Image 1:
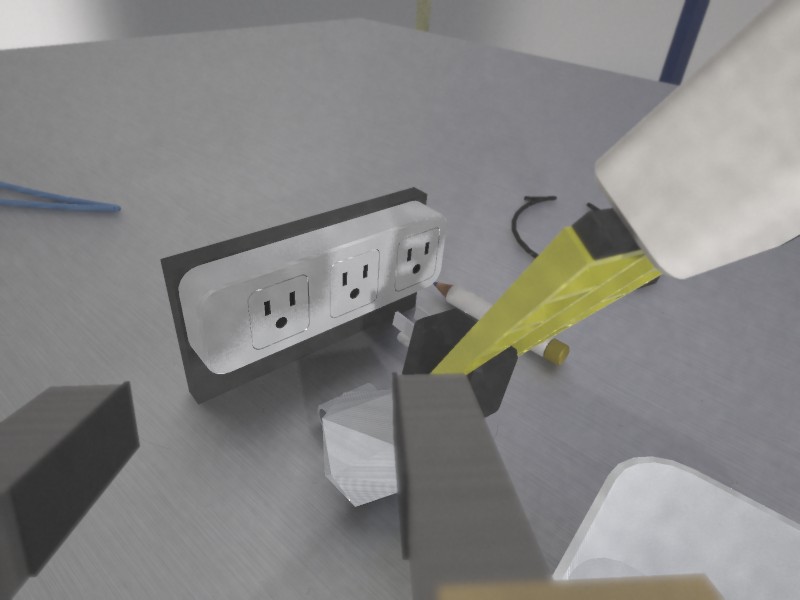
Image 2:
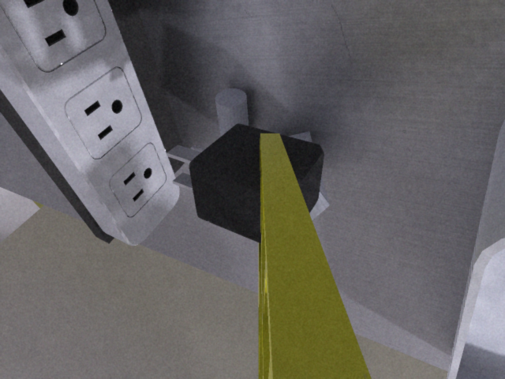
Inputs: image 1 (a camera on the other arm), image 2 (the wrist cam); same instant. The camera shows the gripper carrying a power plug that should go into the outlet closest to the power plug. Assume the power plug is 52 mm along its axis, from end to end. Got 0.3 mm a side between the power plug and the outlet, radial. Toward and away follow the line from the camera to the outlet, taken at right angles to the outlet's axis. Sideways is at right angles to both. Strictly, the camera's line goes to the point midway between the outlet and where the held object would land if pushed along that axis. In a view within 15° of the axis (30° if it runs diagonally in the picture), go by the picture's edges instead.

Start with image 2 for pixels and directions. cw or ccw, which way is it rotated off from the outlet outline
cw

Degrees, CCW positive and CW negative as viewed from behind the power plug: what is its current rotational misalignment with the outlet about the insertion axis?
-10.0°

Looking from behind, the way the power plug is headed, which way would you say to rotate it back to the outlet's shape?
Counterclockwise.

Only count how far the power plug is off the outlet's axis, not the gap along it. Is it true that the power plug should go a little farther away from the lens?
No

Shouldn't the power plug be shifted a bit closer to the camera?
Yes

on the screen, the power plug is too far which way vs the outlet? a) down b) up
a

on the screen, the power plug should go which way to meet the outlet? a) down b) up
b
